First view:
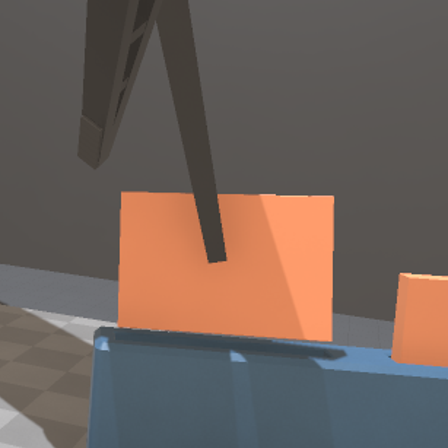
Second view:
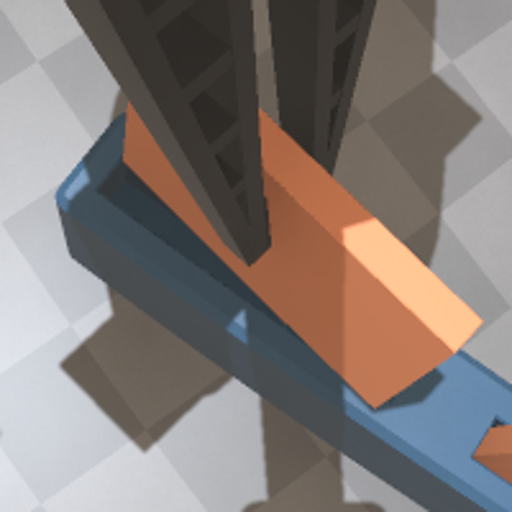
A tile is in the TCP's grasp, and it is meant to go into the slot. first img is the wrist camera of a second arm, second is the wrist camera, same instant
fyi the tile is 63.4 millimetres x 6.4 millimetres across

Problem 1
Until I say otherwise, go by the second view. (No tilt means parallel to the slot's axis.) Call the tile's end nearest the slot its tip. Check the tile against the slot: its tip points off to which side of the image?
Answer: Left
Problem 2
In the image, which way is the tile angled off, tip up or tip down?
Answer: Tip down
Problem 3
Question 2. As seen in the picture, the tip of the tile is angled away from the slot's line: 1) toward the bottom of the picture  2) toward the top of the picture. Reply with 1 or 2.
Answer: 1
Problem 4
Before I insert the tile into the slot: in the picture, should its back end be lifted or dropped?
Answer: Dropped
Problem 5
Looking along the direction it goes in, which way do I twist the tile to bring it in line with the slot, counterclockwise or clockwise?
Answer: Twist it 10° counterclockwise.
